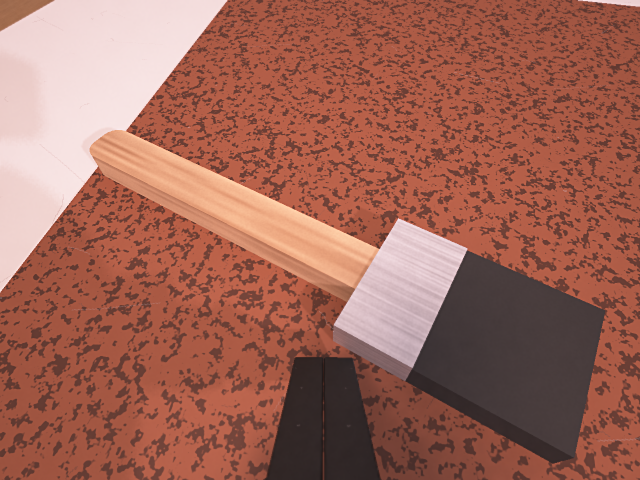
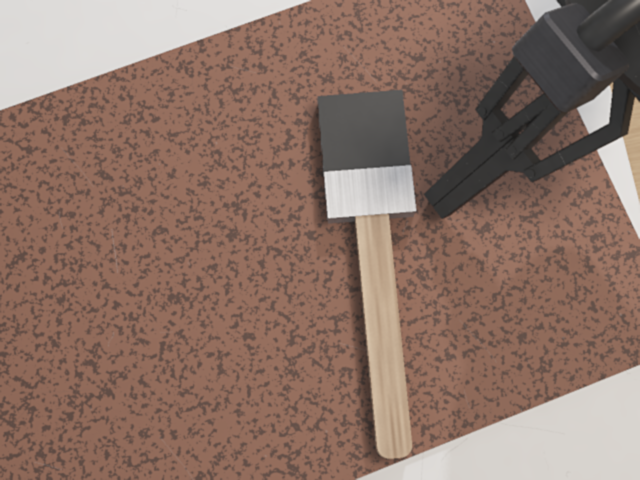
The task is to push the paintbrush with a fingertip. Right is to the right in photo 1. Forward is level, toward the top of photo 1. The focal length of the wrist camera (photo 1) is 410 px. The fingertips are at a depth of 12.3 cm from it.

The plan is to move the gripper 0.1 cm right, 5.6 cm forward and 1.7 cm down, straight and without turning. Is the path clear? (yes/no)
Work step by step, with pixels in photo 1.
Path of the gripper's tip: [323, 374] to [324, 249]
Height above the table: 0.7 cm to -1.0 cm
After 0.7 cm, a finger hits the paintbrush at [350, 338].
Answer: no

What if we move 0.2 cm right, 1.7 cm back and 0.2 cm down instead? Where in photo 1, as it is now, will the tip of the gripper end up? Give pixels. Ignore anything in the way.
[331, 438]

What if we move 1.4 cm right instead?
[369, 373]

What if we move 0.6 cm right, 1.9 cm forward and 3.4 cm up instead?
[345, 259]
